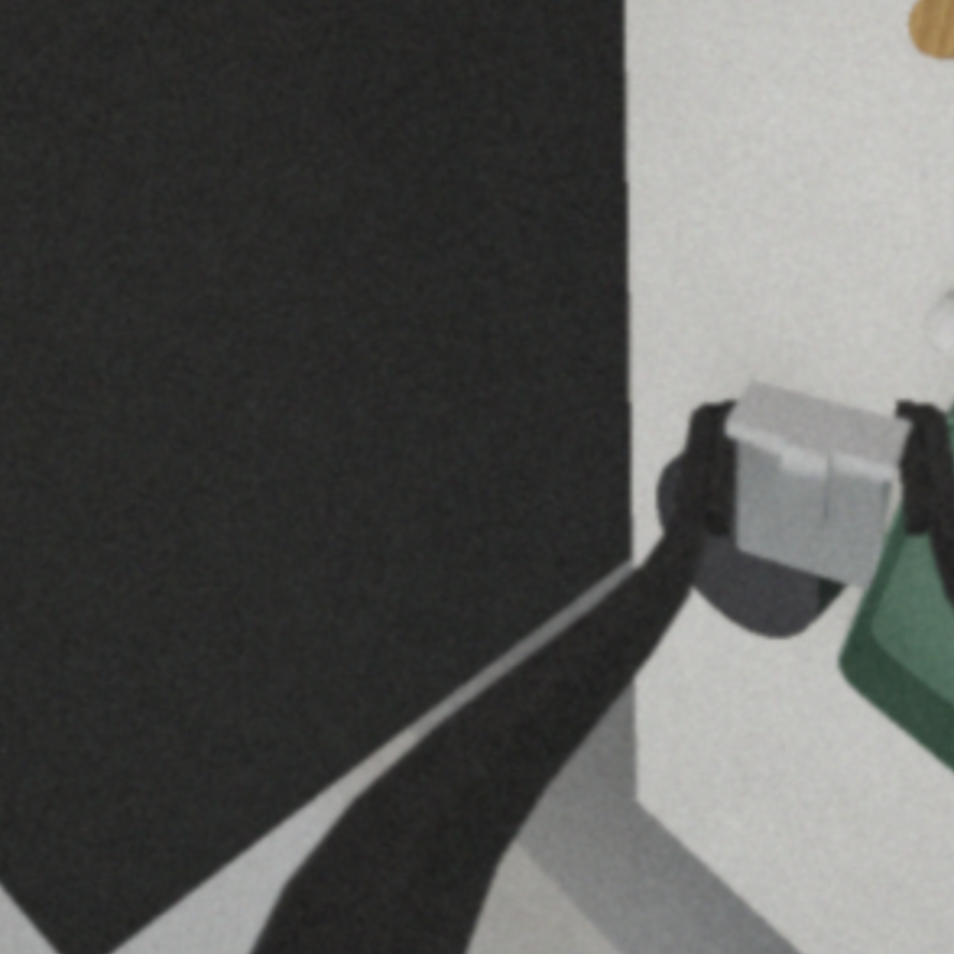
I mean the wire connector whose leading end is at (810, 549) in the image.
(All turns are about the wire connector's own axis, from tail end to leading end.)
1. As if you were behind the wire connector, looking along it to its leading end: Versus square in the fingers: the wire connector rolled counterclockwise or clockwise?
clockwise
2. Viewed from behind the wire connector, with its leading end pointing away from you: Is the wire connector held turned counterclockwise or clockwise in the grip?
clockwise
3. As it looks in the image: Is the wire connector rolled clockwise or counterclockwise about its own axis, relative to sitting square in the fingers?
clockwise
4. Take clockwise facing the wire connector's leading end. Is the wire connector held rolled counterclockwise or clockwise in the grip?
counterclockwise
